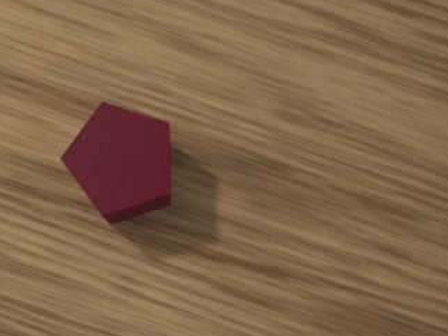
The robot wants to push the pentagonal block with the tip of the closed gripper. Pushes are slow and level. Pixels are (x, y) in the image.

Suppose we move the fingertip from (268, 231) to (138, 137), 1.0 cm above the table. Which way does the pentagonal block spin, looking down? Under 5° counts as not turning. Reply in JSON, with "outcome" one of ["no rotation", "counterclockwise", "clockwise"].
{"outcome": "counterclockwise"}
